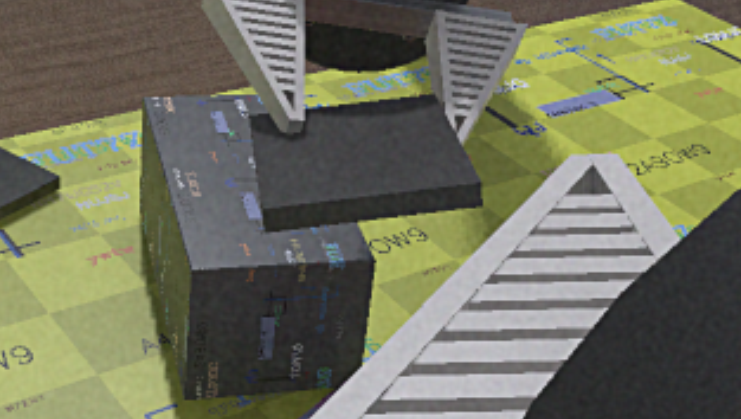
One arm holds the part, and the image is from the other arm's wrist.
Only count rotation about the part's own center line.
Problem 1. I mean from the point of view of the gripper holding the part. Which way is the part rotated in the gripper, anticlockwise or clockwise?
clockwise
